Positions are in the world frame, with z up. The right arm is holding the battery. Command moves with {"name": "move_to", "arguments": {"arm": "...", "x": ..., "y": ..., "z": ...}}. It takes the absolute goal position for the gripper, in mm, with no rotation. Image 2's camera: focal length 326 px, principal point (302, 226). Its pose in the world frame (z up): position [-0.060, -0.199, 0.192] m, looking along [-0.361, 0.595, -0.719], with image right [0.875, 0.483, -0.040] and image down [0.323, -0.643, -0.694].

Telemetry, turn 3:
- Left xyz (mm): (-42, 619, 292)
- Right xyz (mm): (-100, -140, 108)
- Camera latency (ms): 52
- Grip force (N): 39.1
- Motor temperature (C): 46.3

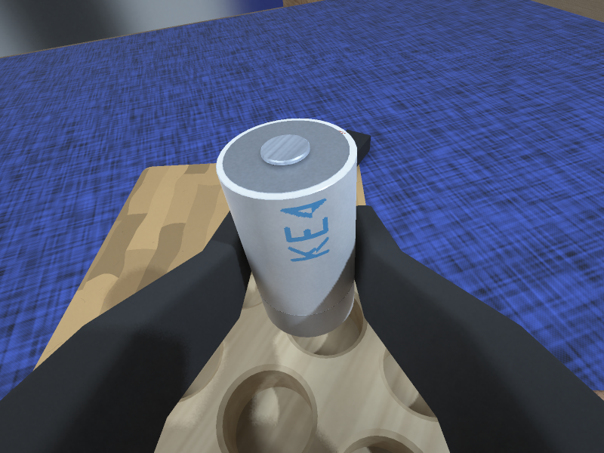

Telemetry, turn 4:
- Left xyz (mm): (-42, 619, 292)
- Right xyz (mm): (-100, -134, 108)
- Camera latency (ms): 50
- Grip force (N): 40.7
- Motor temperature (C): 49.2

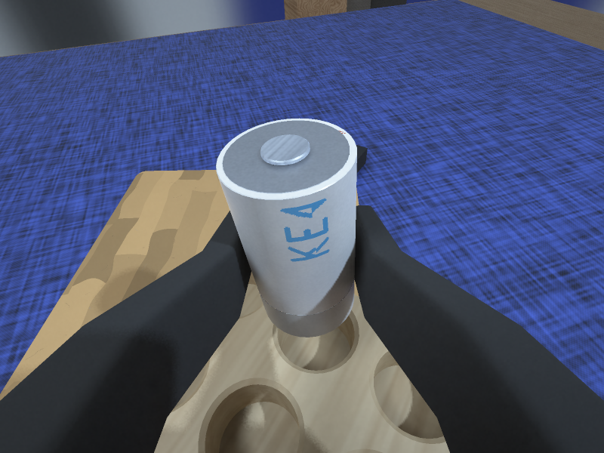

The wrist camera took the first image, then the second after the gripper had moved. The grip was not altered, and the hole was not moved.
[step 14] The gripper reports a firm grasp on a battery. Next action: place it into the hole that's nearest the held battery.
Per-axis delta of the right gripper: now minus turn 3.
(0, 6, 0)

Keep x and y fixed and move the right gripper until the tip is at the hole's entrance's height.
{"name": "move_to", "arguments": {"arm": "right", "x": -100, "y": -134, "z": 70}}

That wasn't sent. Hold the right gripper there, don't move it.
{"name": "move_to", "arguments": {"arm": "right", "x": -100, "y": -134, "z": 108}}
